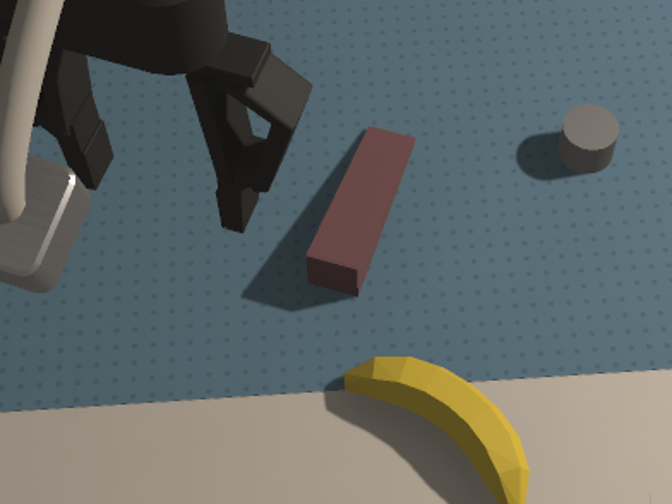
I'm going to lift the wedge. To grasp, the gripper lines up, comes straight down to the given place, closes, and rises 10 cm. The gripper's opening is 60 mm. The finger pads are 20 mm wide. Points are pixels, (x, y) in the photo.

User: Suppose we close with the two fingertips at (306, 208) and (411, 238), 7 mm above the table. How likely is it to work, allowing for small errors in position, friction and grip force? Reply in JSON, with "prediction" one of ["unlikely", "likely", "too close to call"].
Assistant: {"prediction": "likely"}
